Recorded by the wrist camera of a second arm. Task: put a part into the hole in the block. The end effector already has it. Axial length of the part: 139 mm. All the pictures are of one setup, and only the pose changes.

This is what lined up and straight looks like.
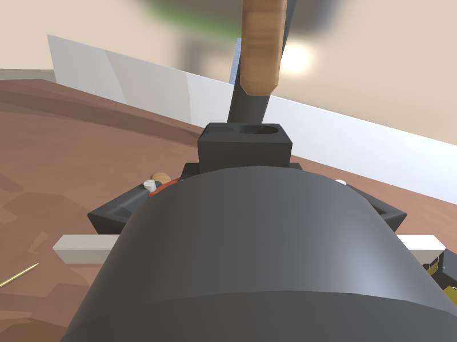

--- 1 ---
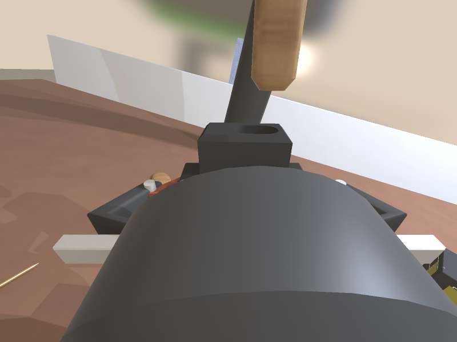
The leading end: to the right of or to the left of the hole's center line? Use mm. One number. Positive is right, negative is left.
5
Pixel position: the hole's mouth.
(256, 129)

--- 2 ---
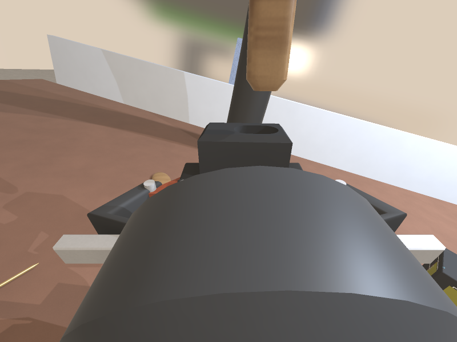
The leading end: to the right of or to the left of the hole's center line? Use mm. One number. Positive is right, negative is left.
3
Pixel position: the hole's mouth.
(256, 129)

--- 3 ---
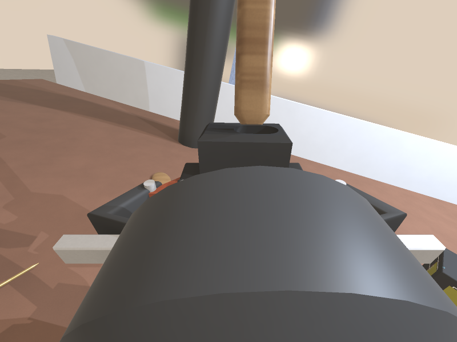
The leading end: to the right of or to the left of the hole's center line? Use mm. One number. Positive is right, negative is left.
-2
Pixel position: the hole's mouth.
(256, 129)

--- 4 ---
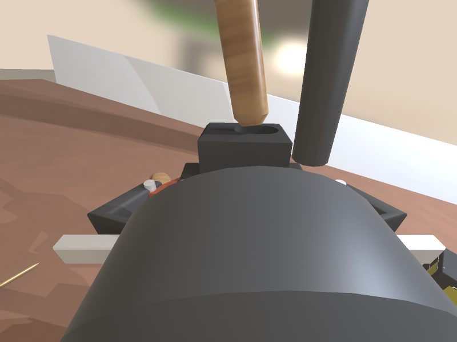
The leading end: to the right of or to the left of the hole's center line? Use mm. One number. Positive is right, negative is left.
-2
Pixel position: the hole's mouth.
(256, 129)

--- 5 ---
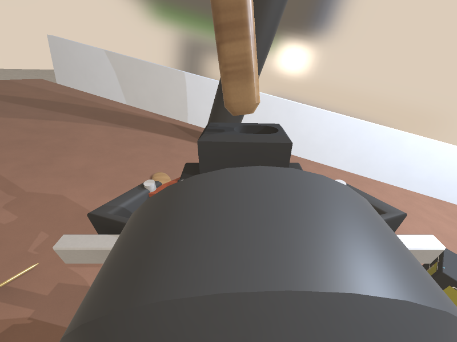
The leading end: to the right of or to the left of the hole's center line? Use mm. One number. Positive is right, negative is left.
-6
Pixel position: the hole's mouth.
(256, 129)

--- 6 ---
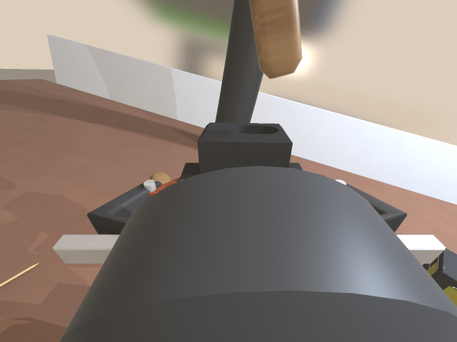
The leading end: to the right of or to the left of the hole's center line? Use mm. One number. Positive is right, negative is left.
8
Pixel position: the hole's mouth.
(256, 129)

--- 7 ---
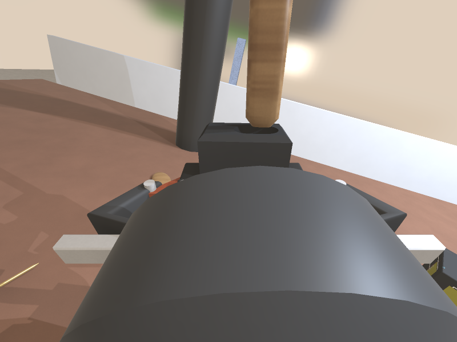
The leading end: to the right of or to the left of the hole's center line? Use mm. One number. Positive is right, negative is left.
2
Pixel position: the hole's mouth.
(256, 129)
